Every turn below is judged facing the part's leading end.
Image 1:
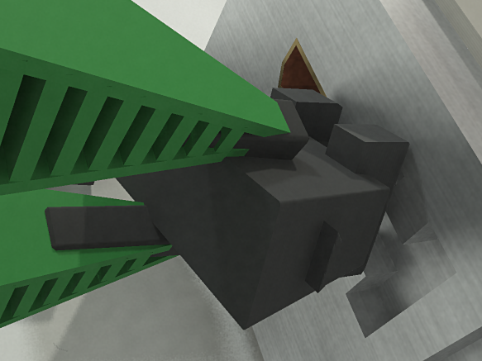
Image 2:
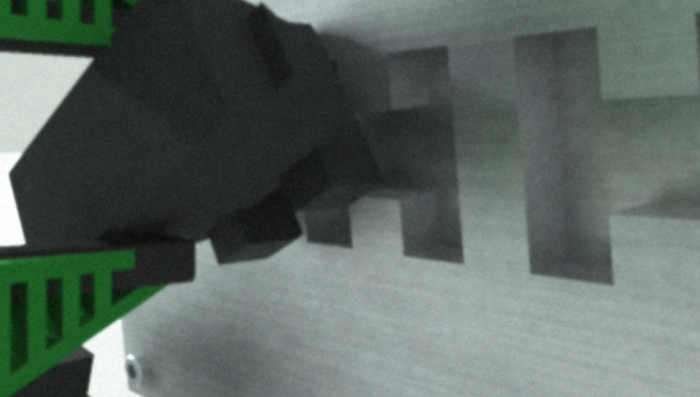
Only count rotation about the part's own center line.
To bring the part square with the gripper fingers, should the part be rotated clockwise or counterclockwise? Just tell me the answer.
counterclockwise

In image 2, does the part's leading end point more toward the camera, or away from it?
away
